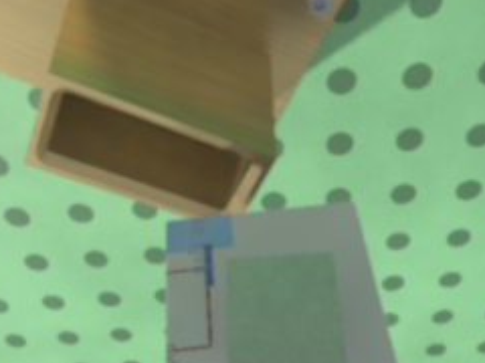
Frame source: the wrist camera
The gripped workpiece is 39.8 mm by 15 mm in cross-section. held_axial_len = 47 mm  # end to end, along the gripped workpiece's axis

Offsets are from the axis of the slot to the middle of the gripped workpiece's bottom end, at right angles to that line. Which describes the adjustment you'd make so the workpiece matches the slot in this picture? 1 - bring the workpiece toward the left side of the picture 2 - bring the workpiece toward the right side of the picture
1
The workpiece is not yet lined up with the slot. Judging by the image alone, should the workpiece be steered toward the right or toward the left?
Toward the left
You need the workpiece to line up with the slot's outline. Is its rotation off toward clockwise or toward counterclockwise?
It's off toward counterclockwise.
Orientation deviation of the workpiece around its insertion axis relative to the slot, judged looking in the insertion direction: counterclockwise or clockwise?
counterclockwise
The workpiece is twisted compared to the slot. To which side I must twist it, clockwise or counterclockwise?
Clockwise
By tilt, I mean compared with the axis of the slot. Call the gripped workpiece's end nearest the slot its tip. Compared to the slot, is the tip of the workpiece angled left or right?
Left.
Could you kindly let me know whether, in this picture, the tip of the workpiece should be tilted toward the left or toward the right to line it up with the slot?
The tip should be tilted toward the right.
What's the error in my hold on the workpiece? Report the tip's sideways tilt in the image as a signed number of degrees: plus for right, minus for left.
-3°
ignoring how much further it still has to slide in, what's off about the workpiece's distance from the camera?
it's too far
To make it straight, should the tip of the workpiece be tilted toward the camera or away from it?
The tip should be tilted 2° toward the camera.
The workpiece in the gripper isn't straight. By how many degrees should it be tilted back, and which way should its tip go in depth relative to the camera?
2°, tip toward the camera
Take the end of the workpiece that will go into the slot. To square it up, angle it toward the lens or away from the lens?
Toward the lens
